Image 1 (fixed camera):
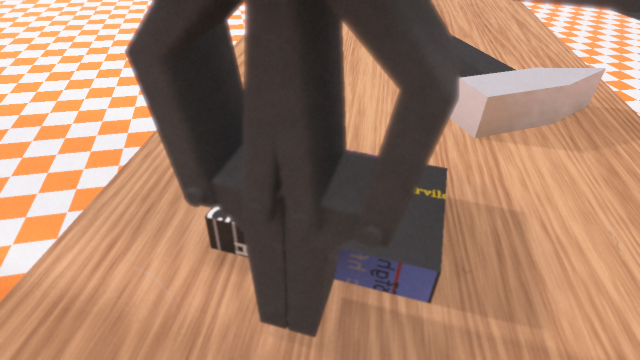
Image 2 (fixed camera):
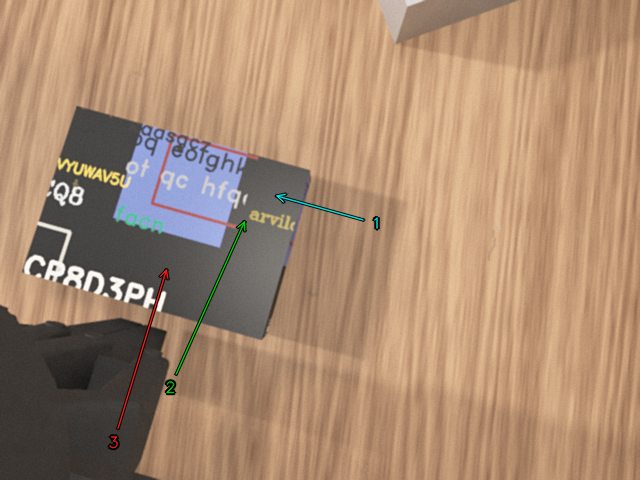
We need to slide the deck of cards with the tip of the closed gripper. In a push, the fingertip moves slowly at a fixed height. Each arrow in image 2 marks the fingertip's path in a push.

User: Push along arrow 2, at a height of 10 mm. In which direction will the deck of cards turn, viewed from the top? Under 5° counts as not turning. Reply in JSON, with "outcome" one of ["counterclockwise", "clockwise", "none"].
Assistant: {"outcome": "counterclockwise"}

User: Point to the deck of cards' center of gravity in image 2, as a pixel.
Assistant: (174, 223)
